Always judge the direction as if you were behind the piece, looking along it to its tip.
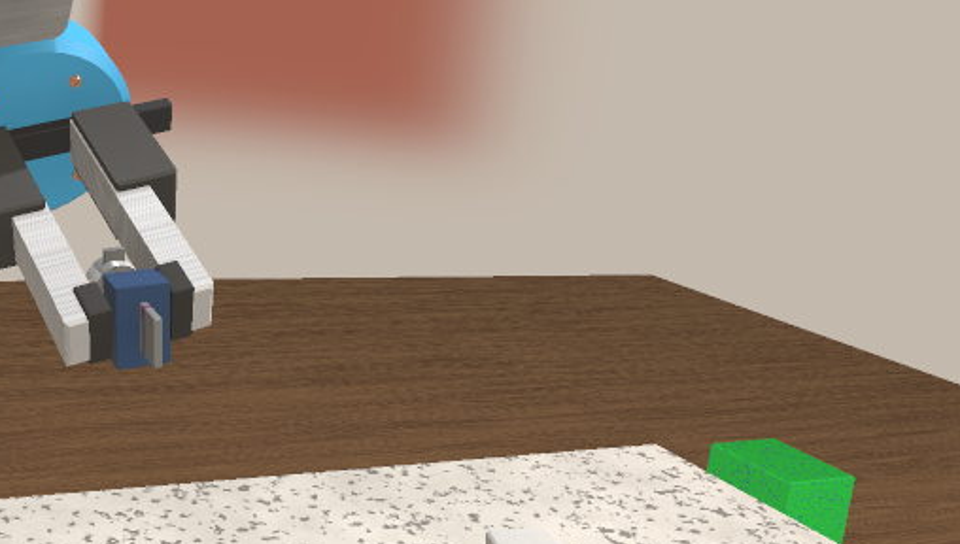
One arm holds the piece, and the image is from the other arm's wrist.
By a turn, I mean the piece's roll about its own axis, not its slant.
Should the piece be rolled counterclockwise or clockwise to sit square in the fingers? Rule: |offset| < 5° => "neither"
Clockwise
